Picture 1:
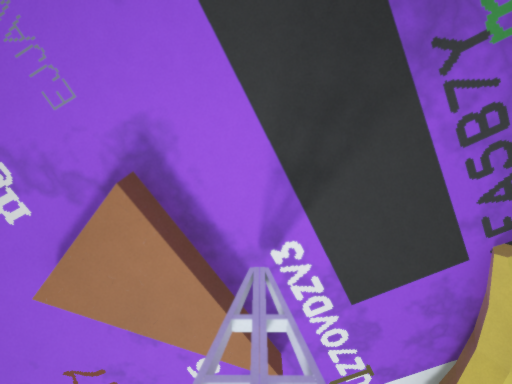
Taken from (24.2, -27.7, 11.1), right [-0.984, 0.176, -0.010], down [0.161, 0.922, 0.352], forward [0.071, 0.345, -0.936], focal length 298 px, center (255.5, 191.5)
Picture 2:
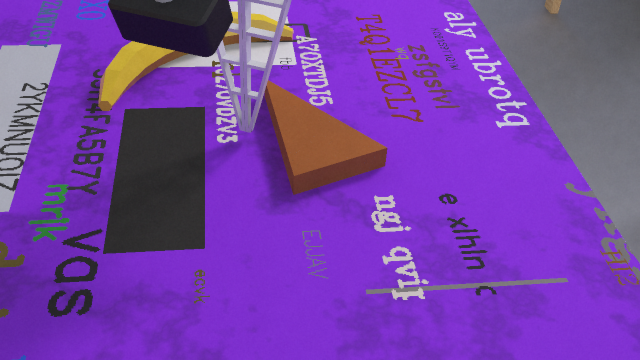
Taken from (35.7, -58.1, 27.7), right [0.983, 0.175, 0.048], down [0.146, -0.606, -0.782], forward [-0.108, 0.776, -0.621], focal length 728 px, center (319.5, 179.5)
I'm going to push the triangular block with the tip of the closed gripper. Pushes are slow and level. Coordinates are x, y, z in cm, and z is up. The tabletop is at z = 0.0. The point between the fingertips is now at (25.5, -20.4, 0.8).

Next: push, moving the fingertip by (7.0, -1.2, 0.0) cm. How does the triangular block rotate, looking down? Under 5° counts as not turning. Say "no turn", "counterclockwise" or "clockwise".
counterclockwise

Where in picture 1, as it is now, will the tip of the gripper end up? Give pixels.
(87, 271)

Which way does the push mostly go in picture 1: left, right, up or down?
left

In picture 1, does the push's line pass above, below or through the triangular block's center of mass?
Above it
